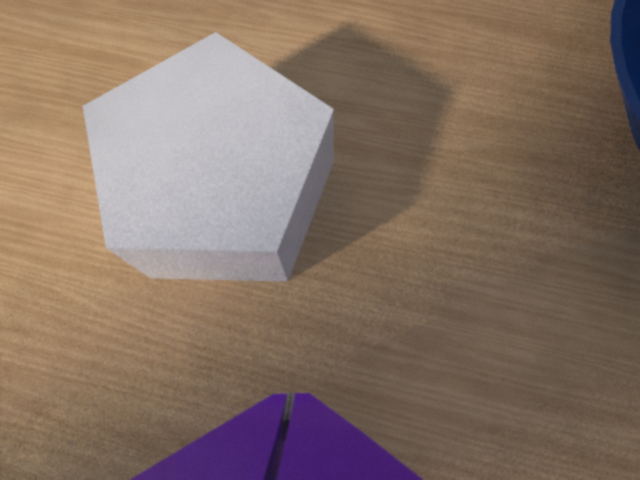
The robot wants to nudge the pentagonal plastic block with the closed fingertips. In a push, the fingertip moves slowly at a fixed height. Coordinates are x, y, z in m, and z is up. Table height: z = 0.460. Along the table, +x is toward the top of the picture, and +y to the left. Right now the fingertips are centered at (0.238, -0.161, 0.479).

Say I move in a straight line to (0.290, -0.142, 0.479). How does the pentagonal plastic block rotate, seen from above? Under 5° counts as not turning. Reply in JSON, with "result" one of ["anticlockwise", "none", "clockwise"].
{"result": "none"}

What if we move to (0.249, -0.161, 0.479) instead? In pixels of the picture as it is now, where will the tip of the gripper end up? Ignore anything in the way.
(292, 365)

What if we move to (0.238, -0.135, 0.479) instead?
(205, 402)

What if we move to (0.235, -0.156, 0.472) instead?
(278, 414)

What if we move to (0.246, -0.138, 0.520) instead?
(177, 367)

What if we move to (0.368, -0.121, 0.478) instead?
(193, 48)
